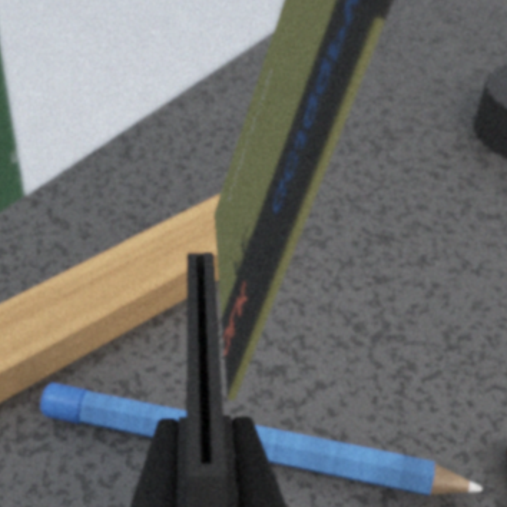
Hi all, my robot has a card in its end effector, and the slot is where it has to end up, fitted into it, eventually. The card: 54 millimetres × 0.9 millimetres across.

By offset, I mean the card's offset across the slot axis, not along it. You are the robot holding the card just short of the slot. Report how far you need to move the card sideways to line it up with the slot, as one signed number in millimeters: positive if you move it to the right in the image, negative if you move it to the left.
-3 mm
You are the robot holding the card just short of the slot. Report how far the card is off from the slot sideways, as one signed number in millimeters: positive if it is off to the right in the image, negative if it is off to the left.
+3 mm
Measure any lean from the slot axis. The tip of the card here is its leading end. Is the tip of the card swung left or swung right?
It's swung left.
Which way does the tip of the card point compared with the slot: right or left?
Left
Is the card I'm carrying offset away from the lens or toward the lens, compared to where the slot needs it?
It's offset away from the lens.
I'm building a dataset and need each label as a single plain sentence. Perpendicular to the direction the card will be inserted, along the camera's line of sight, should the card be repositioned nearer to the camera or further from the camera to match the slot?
It should be repositioned nearer to the camera.
